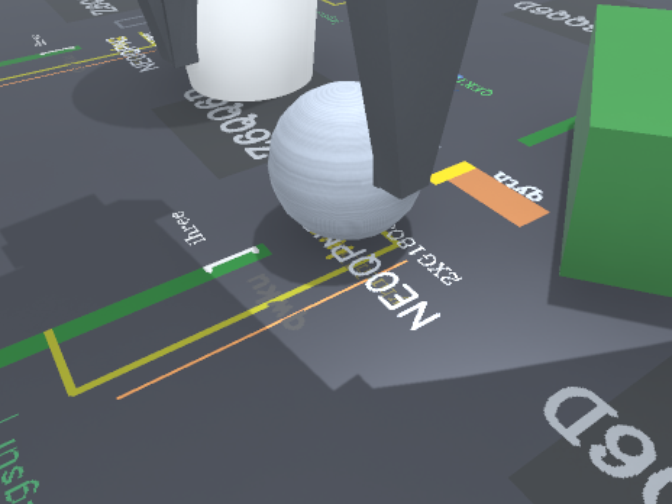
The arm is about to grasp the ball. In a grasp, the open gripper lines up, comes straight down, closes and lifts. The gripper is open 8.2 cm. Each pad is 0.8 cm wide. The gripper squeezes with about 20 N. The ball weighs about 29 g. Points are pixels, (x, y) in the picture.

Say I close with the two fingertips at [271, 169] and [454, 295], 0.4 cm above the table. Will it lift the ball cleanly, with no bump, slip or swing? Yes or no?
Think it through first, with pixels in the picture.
Way in: clear.
The fingers overlap it by 4.1 cm from their tips.
Width at the pads: 4.4 cm
Once gripped, the pads press on it head-on.
Weight: about 29 g
Center of mass: [347, 161], 0.3 cm horizontally from the middle of where it's gripped
The pads can hold that.
Answer: Yes
